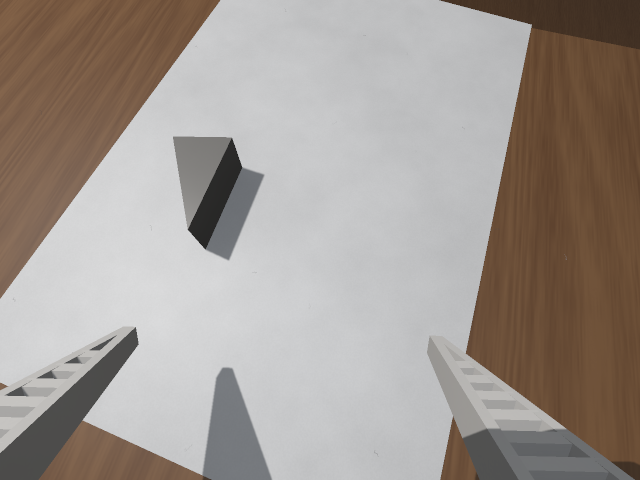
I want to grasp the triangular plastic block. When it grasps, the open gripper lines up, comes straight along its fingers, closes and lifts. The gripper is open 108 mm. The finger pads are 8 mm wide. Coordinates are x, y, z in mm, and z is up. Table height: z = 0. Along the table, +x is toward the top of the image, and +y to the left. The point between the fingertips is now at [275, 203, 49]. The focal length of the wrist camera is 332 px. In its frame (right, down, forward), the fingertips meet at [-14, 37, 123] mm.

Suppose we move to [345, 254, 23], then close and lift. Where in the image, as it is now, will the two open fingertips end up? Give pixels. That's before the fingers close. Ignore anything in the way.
[88, 199] and [297, 207]

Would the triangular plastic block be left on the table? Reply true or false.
false

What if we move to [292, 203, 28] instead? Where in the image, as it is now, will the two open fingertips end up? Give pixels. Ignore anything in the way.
[167, 300] and [408, 307]

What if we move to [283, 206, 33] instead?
[153, 319] and [406, 327]
